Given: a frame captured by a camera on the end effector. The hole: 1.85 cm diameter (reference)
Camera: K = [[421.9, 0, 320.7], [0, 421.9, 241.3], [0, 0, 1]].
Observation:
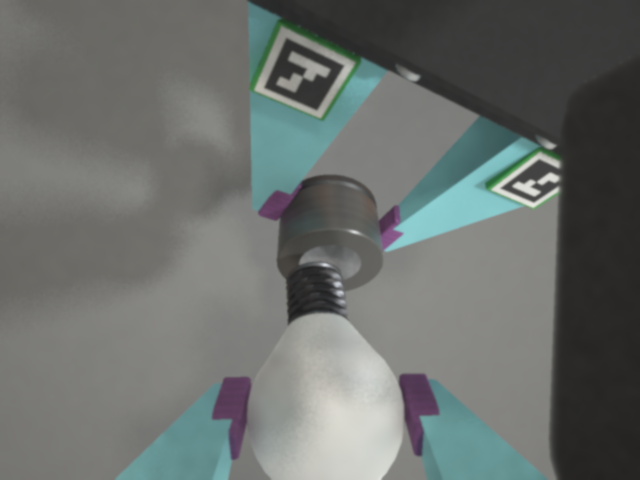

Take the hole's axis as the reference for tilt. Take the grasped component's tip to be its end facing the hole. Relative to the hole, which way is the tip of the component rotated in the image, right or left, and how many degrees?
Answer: Left, 4 degrees
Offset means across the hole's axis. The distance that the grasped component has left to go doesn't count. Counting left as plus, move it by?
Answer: -4.8 mm
